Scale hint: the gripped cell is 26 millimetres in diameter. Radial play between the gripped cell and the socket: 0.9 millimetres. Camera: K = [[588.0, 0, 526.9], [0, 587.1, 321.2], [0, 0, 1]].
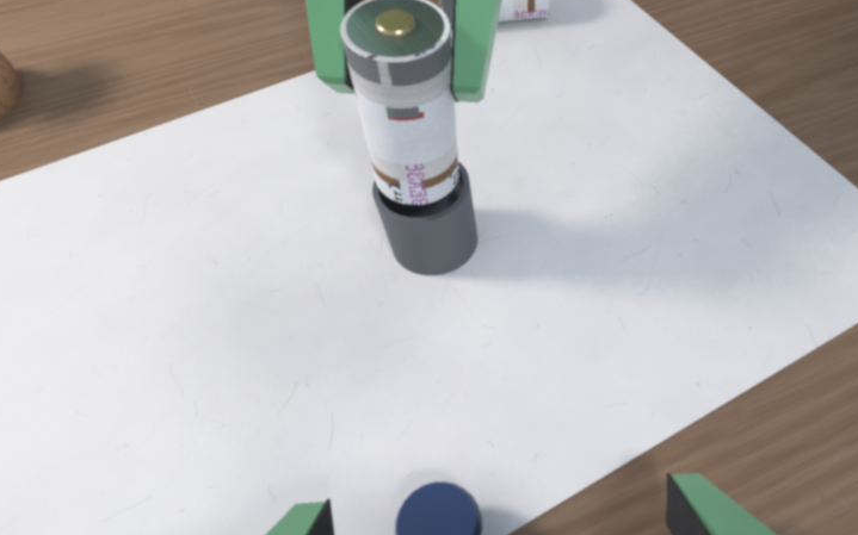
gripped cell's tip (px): (417, 173)
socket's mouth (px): (421, 185)
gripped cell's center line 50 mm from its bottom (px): (395, 25)
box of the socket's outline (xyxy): [378, 154, 463, 217]
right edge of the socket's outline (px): (462, 176)
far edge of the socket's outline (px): (413, 156)
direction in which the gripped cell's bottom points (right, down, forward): [-0.06, 0.50, 0.87]
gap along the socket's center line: 6.6 mm
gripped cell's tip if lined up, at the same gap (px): (417, 169)
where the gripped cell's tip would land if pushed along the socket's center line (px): (421, 188)
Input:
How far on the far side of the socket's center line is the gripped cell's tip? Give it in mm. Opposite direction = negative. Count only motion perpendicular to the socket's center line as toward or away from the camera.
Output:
-1.6
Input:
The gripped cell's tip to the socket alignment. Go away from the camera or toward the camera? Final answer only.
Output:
away
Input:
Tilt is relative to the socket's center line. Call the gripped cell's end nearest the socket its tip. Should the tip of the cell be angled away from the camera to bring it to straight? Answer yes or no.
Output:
no
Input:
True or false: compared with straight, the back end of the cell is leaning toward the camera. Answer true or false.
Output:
true
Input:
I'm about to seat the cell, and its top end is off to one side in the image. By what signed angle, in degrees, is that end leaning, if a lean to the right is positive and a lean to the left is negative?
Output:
4°
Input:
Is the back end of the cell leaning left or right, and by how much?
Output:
Right, 4°
